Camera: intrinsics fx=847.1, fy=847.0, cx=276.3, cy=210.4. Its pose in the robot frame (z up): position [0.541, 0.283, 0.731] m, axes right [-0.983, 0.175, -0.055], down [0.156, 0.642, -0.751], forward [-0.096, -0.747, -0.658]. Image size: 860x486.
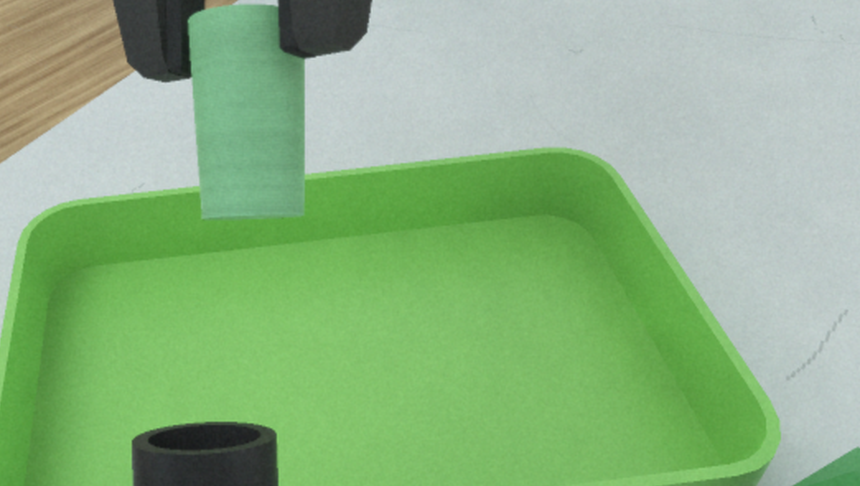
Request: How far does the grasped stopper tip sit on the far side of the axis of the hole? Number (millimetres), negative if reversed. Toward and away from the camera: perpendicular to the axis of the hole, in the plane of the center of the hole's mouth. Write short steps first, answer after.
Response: Tip at (253, 217), hole at (204, 436)
Gap along the axis ≈ 24.8 mm
Pushed straight in, it lands at (260, 442)
Its miss has a component of 8.0 px closer to the camera
Scale that way ≈ 1.99 px/mm
Offset = 8.0 / 1.99 = 4.0 mm
Answer: -4.0

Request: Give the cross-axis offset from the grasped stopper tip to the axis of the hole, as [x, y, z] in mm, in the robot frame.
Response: [6.1, -3.6, -2.3]

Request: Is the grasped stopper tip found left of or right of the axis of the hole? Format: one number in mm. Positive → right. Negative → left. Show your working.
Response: Tip at (253, 217), hole at (204, 436)
Gap along the axis ≈ 24.8 mm
Pushed straight in, it lands at (260, 442)
Its miss has a component of 56.0 px right
Scale that way ≈ 8.92 px/mm
Offset = 56.0 / 8.92 = 6.3 mm
Answer: +6.3

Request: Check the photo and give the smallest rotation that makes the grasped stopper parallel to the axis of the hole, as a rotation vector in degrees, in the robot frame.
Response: [0, 0, 0]
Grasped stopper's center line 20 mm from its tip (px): (247, 39)
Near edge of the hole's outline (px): (203, 450)
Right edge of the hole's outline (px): (260, 433)
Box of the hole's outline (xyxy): [147, 424, 260, 450]
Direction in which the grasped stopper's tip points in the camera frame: [0.04, 1.00, -0.04]
